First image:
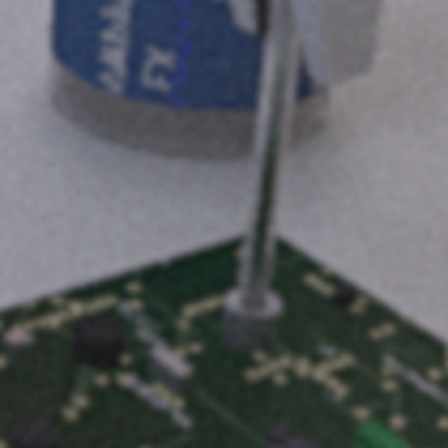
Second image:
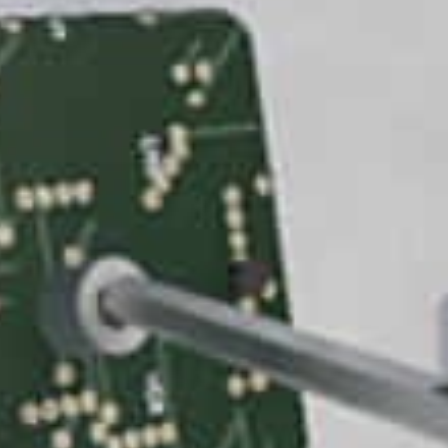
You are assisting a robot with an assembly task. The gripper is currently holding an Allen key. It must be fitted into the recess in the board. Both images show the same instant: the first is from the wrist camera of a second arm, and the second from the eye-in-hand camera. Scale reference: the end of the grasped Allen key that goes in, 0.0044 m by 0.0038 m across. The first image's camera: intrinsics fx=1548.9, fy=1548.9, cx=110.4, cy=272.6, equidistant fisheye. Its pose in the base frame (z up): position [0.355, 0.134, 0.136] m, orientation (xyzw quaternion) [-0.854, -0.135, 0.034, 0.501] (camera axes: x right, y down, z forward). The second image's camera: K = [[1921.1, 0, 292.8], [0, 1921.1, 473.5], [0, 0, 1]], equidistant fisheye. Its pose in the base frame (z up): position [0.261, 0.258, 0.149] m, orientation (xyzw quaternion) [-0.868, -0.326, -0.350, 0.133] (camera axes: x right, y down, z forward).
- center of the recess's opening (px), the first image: [253, 302]
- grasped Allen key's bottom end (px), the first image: [252, 296]
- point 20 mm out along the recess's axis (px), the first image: [269, 186]
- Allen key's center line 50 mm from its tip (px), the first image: [284, 40]
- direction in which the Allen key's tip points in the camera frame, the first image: [-0.02, 0.68, 0.73]
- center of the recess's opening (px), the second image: [116, 305]
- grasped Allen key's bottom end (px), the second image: [122, 297]
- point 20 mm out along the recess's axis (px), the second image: [271, 288]
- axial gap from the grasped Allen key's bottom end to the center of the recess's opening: 0.7 mm
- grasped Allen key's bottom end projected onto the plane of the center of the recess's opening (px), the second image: [117, 297]
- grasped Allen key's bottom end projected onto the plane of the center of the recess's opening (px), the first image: [251, 299]
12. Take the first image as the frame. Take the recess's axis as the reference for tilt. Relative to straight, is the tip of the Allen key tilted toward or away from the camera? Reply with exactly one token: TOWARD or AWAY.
AWAY
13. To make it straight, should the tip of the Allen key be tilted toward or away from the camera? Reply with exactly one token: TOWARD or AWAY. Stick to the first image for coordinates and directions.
TOWARD
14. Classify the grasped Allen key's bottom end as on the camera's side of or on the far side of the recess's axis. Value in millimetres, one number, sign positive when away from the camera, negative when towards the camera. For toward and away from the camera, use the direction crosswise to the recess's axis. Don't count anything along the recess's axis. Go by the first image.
+0.6
